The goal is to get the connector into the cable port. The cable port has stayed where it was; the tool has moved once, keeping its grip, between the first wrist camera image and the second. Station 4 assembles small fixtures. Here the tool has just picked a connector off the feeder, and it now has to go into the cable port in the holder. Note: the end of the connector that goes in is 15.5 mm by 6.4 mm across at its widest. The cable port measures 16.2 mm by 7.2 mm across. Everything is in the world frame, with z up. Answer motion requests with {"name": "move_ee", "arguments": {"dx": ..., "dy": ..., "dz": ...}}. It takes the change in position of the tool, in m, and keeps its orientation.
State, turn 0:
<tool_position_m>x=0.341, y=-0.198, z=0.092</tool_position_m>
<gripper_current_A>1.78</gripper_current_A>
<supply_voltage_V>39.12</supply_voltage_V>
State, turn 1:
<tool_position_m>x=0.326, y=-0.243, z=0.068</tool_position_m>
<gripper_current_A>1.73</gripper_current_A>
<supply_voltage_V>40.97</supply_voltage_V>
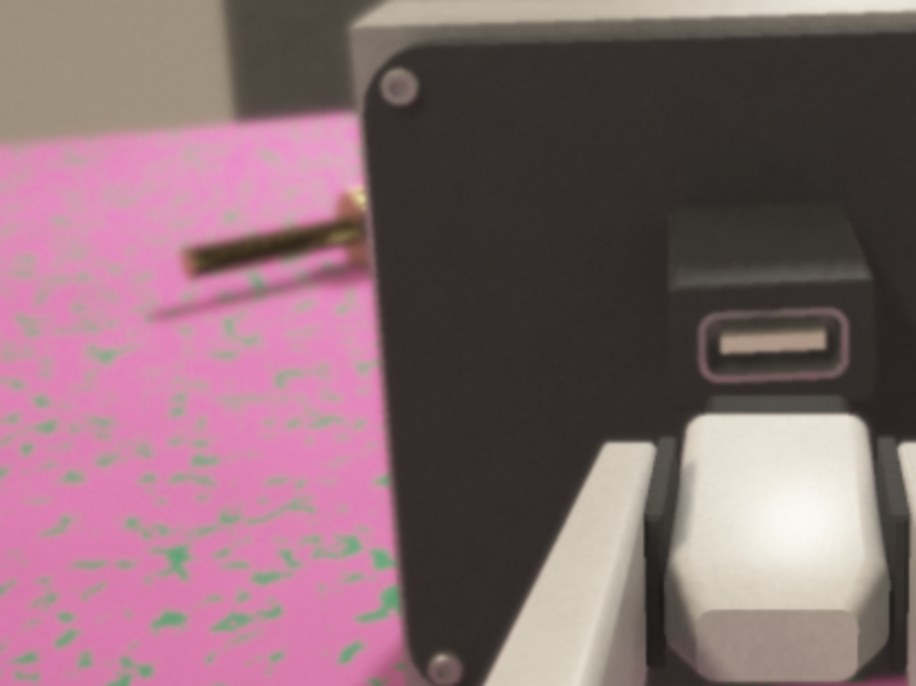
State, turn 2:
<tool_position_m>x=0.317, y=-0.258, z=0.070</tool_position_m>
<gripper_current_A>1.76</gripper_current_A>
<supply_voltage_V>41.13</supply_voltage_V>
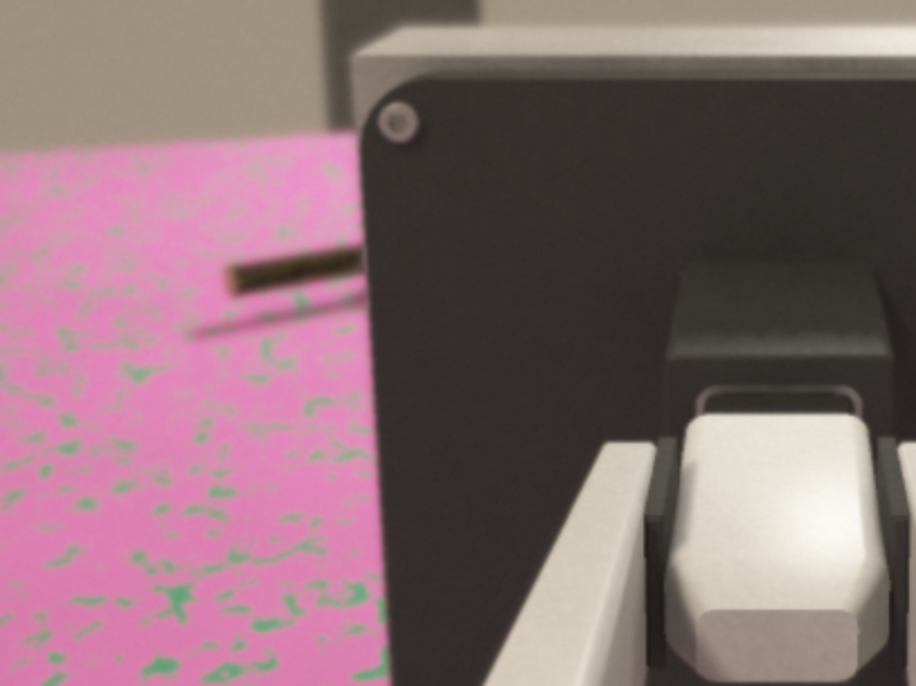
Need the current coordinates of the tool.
x=0.317, y=-0.258, z=0.070
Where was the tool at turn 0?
x=0.341, y=-0.198, z=0.092
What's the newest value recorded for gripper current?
1.76 A
